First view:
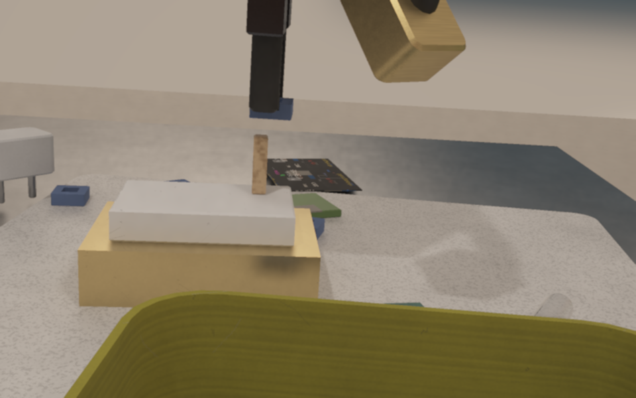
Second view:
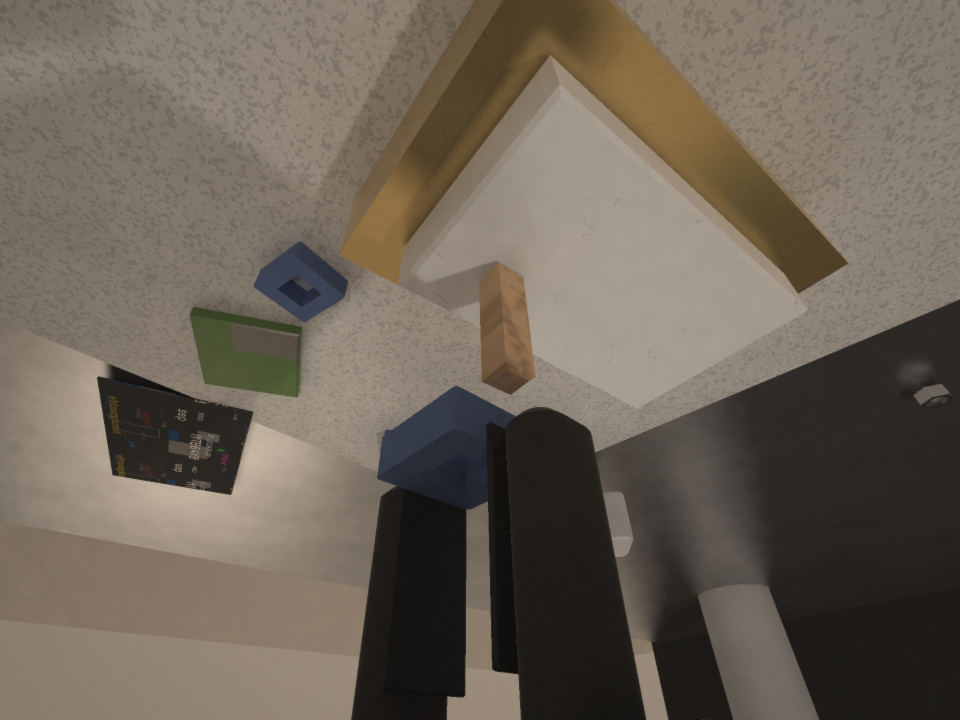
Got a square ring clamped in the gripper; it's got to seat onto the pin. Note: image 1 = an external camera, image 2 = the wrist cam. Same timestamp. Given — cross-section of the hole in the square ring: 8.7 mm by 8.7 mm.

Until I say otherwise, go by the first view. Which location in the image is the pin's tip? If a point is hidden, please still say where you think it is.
[261, 135]
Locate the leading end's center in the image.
[271, 115]
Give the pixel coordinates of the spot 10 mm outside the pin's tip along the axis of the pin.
[261, 113]
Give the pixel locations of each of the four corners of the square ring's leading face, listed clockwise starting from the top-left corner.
[252, 110], [292, 113], [291, 120], [248, 118]
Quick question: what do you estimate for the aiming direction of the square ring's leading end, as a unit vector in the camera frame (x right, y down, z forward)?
[-0.06, 0.96, 0.28]
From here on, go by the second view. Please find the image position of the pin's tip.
[508, 382]
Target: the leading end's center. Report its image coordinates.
[462, 433]
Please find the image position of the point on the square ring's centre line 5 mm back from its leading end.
[462, 462]
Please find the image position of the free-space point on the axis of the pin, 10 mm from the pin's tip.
[512, 436]
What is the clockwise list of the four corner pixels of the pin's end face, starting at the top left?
[488, 384], [506, 369], [529, 380], [510, 394]
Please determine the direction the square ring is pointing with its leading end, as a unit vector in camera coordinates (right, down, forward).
[-0.02, -0.76, 0.65]
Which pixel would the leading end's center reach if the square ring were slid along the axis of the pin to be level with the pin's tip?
[463, 393]
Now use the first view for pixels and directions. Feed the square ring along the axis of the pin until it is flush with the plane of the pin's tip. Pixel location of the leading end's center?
[270, 133]
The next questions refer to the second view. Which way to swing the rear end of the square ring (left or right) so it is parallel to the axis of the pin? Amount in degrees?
0 degrees
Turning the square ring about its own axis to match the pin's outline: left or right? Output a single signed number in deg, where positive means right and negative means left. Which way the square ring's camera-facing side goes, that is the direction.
-5
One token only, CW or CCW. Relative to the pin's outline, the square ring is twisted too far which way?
CW
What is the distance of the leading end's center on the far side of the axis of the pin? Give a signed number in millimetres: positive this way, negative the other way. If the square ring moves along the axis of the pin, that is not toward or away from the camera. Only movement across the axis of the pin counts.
2.4
